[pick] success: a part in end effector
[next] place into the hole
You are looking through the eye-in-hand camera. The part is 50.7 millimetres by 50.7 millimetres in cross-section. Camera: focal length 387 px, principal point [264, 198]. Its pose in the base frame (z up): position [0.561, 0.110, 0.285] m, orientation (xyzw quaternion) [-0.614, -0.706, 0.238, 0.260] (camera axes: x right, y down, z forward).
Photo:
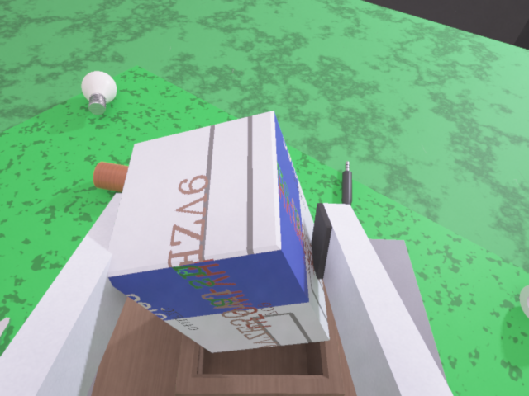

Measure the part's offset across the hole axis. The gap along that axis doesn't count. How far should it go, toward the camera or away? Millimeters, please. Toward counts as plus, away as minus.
+4.4 mm
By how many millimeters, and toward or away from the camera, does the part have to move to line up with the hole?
4.4 mm toward the camera.
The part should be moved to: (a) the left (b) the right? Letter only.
a
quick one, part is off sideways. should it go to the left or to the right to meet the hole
to the left
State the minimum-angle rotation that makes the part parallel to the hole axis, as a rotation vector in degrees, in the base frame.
[-20, -7, 0]
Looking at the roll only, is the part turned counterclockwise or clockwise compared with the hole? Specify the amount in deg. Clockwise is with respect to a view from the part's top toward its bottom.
0 degrees
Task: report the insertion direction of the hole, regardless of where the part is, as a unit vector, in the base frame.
[0.00, 0.00, -1.00]
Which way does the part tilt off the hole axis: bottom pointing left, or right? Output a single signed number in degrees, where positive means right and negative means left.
20
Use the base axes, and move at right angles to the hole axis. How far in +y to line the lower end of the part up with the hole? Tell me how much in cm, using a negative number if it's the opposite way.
-0.18
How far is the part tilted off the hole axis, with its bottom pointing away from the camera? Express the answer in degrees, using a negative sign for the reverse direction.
8
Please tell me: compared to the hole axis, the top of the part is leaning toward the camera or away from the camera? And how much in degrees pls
Toward, 8 degrees
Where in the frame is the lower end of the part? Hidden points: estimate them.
[267, 289]
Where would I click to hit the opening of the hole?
[260, 312]
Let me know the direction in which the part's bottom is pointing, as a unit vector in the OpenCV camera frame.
[0.28, 0.57, 0.77]
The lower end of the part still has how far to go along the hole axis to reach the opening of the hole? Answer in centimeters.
1.51 cm
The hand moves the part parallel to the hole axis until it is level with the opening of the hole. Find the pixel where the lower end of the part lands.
[265, 304]
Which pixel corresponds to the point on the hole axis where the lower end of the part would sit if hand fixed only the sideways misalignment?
[262, 298]
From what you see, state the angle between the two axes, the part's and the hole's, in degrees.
21 degrees
